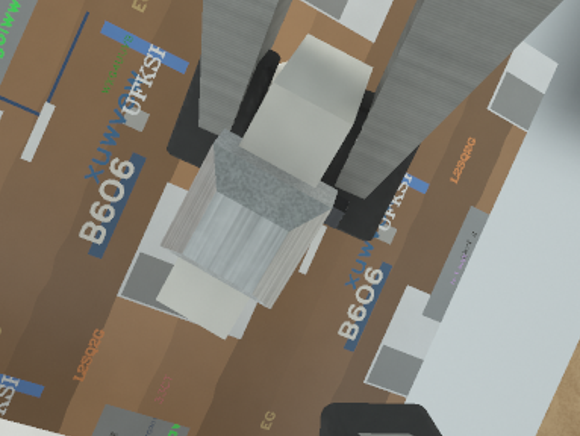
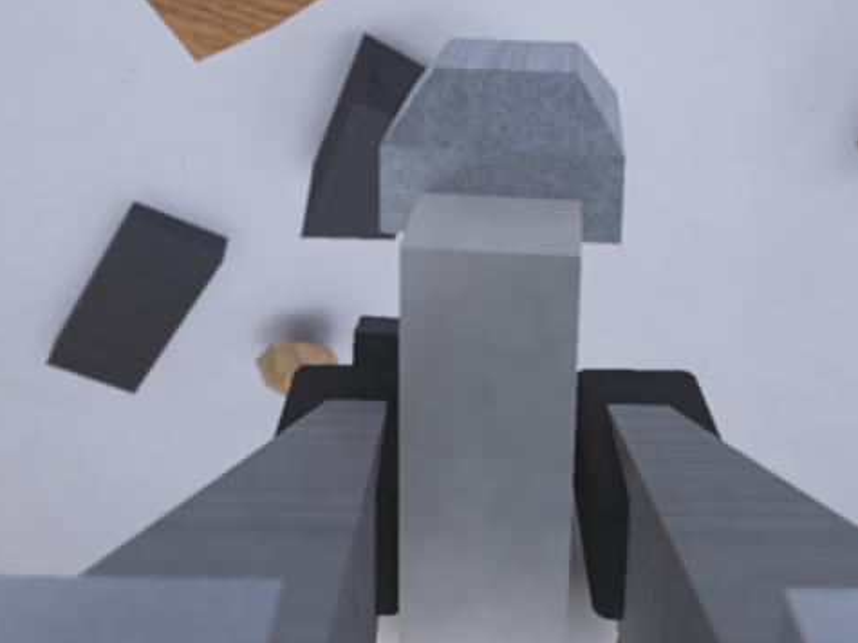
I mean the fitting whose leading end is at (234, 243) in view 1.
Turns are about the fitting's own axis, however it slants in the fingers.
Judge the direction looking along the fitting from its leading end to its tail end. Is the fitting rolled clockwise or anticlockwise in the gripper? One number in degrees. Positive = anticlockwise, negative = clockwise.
-5.5
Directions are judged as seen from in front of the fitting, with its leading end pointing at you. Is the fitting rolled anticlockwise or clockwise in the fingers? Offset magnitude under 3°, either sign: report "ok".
clockwise
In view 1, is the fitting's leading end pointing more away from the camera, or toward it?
toward
